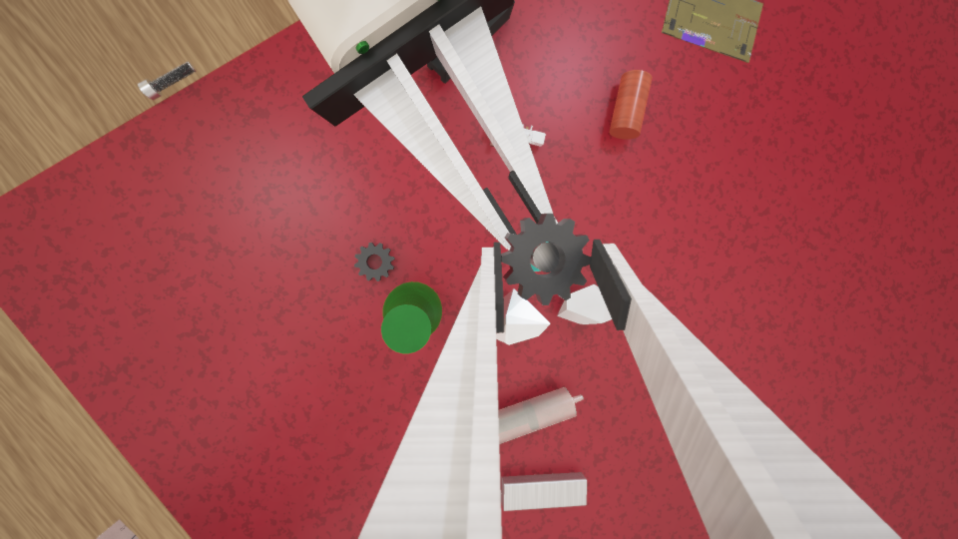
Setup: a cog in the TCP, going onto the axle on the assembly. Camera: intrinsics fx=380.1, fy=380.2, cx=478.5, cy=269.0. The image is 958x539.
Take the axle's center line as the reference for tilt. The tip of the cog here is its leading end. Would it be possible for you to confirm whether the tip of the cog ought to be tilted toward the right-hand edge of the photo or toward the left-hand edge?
It ought to be tilted toward the right-hand edge.

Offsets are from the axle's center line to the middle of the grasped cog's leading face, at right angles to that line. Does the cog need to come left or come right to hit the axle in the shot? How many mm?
Right, 3.8 mm
